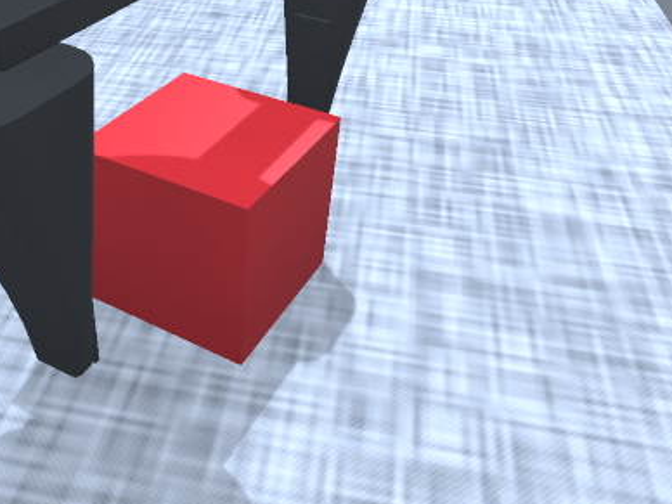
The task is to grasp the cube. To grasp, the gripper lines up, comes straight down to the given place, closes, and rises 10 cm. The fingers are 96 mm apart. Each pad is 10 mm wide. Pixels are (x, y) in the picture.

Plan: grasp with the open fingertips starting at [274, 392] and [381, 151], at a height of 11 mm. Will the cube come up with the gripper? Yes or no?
No
